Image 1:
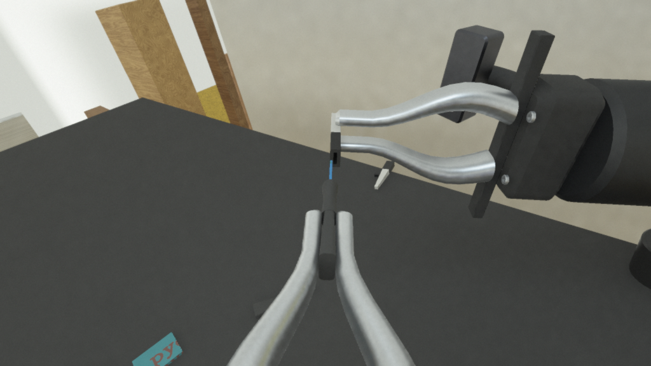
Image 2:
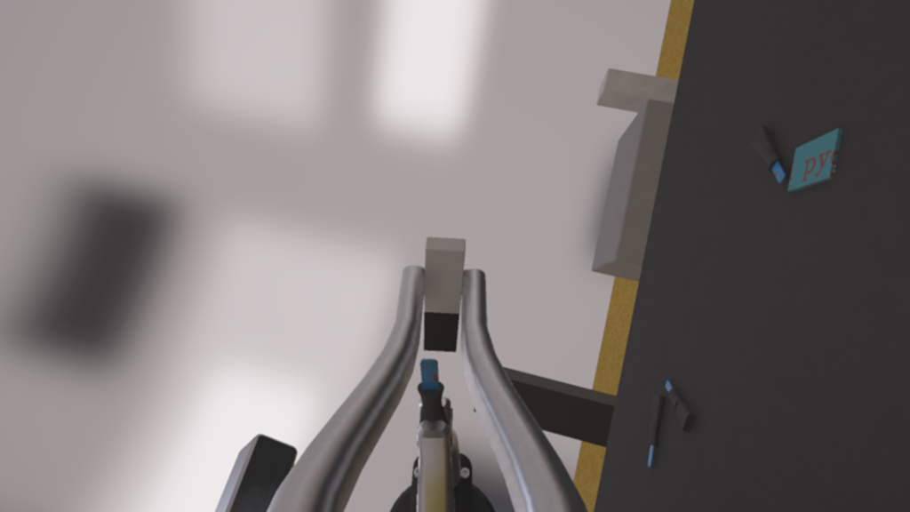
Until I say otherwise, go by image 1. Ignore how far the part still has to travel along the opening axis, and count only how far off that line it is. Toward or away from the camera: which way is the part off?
Toward the camera

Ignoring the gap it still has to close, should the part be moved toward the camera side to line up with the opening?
No

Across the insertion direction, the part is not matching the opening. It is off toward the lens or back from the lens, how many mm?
Toward the lens, 3.2 mm.

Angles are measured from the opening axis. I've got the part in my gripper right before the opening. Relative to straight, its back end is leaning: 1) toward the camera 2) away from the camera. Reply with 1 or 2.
2

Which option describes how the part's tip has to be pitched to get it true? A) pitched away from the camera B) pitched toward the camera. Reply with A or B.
A

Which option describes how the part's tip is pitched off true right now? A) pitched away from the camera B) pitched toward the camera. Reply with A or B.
B

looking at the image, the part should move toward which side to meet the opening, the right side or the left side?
the right side
